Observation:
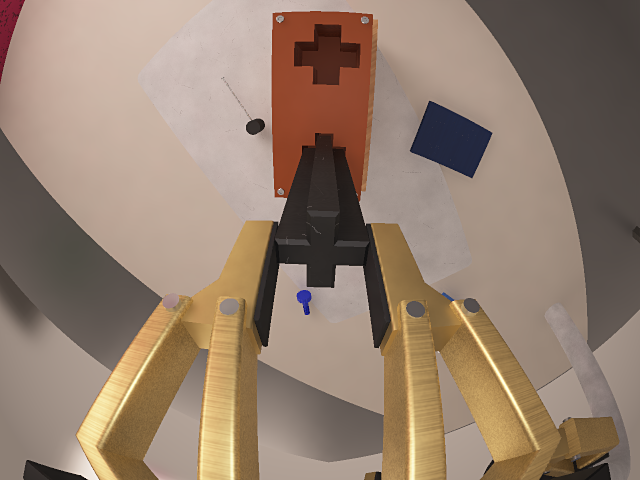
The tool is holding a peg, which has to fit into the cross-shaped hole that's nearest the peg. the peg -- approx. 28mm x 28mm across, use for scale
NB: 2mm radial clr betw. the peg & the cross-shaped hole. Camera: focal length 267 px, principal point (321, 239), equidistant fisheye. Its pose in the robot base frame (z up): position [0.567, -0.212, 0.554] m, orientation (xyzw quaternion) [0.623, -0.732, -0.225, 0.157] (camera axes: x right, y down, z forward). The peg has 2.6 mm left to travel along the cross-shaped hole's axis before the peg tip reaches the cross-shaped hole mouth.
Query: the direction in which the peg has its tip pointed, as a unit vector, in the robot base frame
[0.01, 0.04, -1.00]
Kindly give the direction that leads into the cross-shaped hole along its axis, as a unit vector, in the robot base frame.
[0.00, 0.00, -1.00]
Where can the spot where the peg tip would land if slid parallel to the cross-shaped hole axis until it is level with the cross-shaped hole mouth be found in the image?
(323, 153)
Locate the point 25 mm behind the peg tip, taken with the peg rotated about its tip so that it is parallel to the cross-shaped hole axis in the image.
(321, 163)
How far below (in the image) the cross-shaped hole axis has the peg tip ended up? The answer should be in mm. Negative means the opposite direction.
-1.0
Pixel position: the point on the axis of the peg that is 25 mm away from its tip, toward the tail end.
(323, 163)
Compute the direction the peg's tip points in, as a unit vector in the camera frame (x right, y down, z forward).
[0.01, -0.53, 0.85]
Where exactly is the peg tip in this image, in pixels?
(323, 154)
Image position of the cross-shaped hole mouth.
(323, 154)
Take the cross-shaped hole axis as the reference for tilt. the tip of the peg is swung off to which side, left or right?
left
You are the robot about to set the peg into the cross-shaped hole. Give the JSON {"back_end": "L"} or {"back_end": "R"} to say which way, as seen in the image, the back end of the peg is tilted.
{"back_end": "R"}
